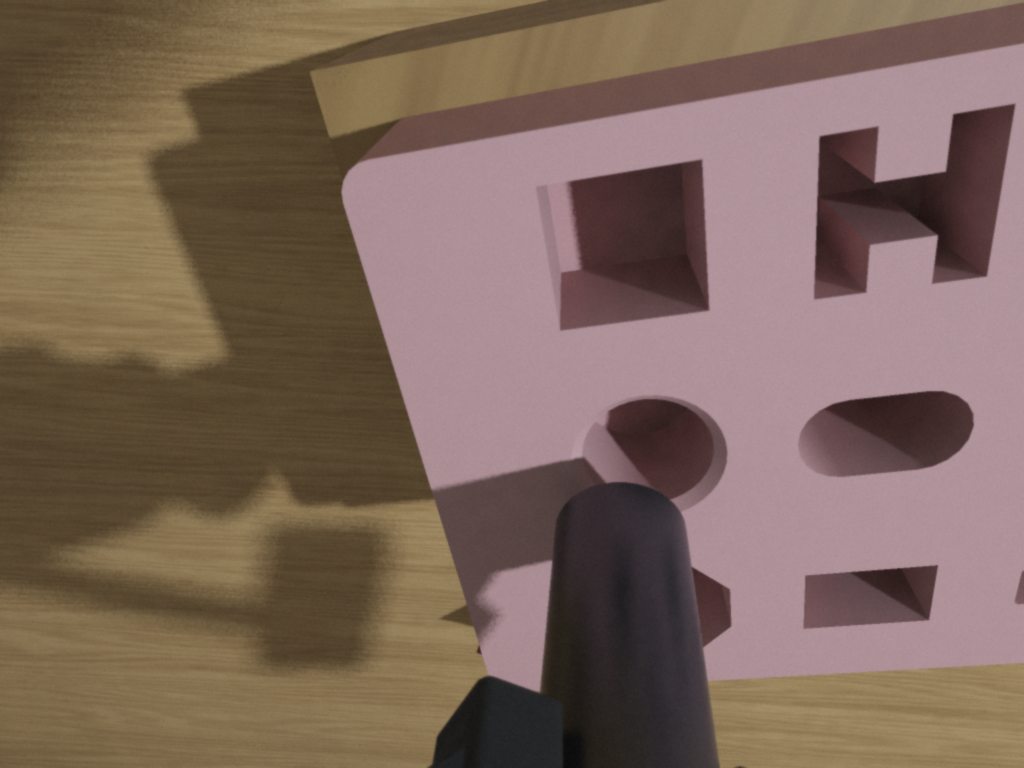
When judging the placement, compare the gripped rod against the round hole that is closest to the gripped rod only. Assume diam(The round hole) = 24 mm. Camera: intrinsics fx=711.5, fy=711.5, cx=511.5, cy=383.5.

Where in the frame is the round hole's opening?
(648, 460)

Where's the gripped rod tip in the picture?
(620, 533)

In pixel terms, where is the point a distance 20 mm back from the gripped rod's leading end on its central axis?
(622, 622)

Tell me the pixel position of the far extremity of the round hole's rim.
(653, 510)

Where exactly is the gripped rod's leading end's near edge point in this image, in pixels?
(612, 482)

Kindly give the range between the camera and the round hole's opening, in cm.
13.2 cm

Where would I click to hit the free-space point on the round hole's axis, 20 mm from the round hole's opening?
(660, 537)

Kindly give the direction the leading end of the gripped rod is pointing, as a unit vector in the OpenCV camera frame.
[0.12, -0.50, 0.86]

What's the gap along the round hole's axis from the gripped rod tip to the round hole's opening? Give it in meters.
0.0097 m

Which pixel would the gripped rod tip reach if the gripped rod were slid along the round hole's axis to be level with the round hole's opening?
(616, 497)

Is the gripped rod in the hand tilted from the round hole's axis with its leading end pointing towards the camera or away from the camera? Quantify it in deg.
1° away

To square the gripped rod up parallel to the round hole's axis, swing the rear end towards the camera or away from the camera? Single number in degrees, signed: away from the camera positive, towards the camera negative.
1

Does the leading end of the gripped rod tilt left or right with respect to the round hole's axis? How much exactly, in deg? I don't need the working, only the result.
3° right

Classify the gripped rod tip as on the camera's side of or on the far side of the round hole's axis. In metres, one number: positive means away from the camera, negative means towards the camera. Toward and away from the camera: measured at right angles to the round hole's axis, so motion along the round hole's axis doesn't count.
0.0080
